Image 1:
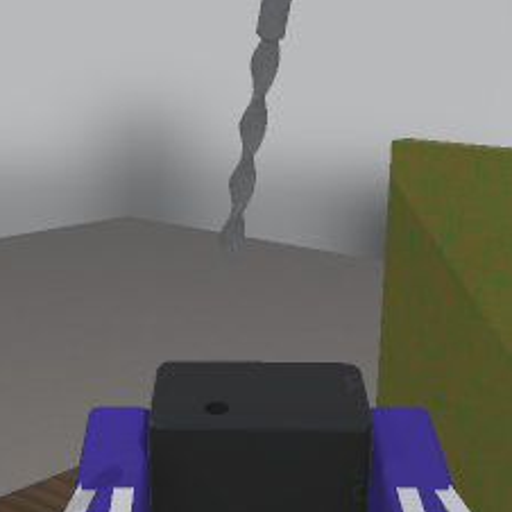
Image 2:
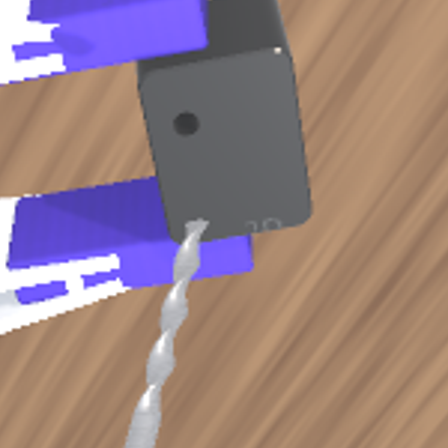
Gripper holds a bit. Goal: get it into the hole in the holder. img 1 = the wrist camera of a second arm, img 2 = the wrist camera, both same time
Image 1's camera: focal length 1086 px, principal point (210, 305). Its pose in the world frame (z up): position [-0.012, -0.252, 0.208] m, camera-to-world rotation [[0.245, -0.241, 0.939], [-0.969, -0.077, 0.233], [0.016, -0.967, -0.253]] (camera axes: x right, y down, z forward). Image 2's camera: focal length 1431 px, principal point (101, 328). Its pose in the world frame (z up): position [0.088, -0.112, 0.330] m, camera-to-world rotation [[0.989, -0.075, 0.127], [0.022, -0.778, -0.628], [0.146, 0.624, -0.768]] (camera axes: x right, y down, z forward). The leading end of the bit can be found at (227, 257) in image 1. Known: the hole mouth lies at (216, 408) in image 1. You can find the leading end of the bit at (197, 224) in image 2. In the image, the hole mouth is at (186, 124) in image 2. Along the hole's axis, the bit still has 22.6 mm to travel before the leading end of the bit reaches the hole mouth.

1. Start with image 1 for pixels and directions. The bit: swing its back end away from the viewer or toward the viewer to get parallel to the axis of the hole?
away
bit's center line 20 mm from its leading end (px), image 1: (252, 126)
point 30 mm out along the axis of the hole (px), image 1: (217, 203)
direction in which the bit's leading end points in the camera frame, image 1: [-0.14, 0.77, 0.62]
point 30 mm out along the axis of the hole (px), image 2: (202, 248)
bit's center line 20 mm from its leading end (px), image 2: (167, 340)
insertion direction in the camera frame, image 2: [-0.02, -0.64, 0.77]
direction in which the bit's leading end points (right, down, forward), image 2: [0.23, -0.76, 0.60]
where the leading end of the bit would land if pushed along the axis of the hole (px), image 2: (185, 132)
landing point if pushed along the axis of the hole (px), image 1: (226, 409)
